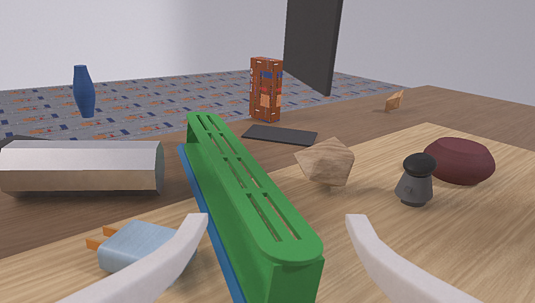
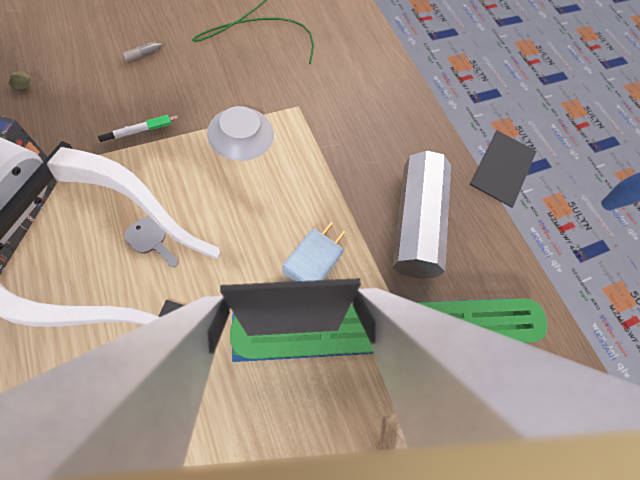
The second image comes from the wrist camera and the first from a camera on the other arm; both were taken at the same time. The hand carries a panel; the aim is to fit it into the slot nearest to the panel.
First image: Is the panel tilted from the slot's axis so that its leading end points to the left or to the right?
Right
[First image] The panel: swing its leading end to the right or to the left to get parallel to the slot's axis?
Left
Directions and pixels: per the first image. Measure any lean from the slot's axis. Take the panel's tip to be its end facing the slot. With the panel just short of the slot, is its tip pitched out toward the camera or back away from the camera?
Back away from the camera
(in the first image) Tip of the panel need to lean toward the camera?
Yes
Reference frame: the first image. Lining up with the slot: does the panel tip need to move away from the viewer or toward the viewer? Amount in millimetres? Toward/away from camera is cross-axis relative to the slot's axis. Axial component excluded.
0.0 mm
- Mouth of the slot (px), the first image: (279, 213)
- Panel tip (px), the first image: (303, 81)
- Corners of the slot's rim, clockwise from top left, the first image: (261, 192), (267, 192), (302, 239), (295, 240)
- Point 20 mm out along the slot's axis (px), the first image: (286, 178)
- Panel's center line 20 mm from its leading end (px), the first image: (308, 35)
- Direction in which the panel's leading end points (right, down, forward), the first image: [-0.06, 0.90, 0.44]
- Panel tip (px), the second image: (293, 331)
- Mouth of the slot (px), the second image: (286, 338)
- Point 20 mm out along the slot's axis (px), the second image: (288, 337)
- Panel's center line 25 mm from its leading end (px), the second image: (292, 320)
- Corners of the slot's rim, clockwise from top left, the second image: (251, 337), (320, 334), (321, 339), (251, 343)
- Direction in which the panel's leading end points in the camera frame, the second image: [-0.05, 0.40, 0.91]
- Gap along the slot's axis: 68.5 mm
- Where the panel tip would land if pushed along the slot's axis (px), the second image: (286, 338)
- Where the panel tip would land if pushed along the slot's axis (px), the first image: (279, 213)
